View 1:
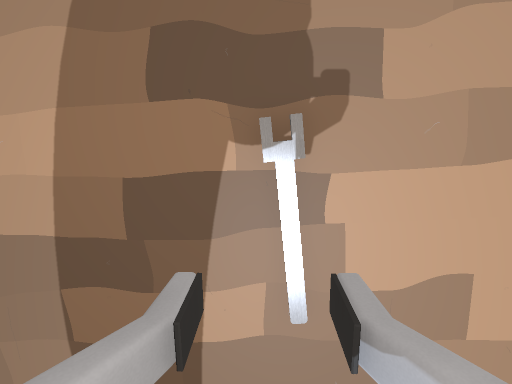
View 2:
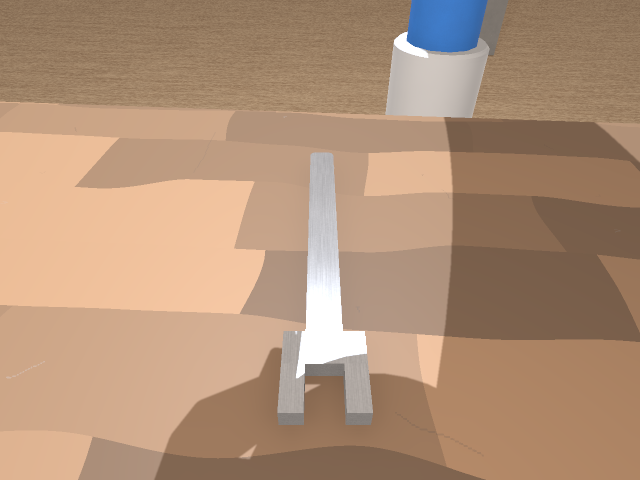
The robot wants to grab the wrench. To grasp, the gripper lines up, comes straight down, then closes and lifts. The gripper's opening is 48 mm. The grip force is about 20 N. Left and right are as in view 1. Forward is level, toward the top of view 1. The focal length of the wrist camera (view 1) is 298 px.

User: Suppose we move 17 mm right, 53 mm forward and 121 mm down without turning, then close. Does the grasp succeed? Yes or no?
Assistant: Yes

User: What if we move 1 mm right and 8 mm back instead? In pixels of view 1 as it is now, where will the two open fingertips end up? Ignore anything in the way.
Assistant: (205, 310) and (330, 311)

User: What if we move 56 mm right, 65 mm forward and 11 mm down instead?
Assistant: (354, 118) and (488, 116)

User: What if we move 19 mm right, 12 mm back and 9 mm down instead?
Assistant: (253, 306) and (370, 307)

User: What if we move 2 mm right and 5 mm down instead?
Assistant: (210, 284) and (331, 285)
